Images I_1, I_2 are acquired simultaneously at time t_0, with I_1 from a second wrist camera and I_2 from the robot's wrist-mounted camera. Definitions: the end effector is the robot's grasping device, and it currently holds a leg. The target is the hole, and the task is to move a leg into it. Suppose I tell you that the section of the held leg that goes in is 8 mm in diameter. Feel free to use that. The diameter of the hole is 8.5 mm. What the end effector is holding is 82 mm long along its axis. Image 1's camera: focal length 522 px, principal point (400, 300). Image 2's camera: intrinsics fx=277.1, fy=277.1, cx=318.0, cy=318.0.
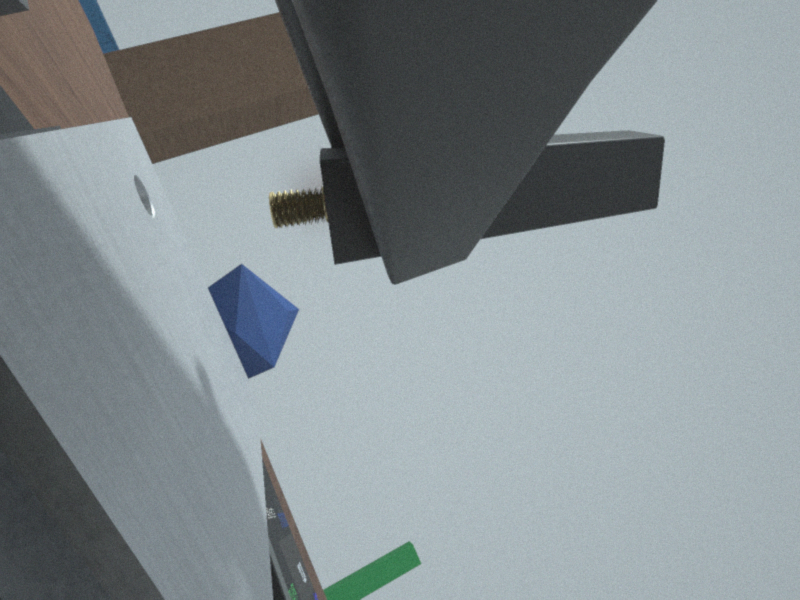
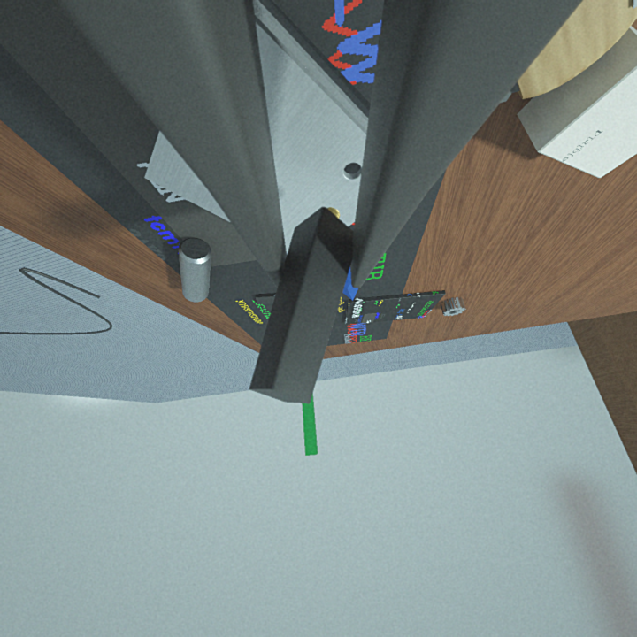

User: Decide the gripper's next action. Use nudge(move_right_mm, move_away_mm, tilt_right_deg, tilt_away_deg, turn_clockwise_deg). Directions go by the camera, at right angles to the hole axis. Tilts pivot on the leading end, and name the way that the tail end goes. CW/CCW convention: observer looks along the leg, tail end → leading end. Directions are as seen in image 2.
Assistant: nudge(10.6, -2.5, 13, 1, 0)
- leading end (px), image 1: (272, 210)
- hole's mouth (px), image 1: (144, 196)
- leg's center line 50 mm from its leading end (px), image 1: (503, 184)
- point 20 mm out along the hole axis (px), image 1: (240, 167)
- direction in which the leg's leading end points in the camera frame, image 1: [-0.99, 0.13, -0.08]
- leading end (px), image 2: (331, 213)
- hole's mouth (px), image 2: (352, 171)
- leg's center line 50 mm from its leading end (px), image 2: (303, 311)
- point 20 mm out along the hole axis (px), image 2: (355, 201)
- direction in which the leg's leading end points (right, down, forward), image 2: [0.23, -0.88, 0.42]
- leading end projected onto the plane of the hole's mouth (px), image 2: (330, 178)
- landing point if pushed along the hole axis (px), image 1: (161, 245)
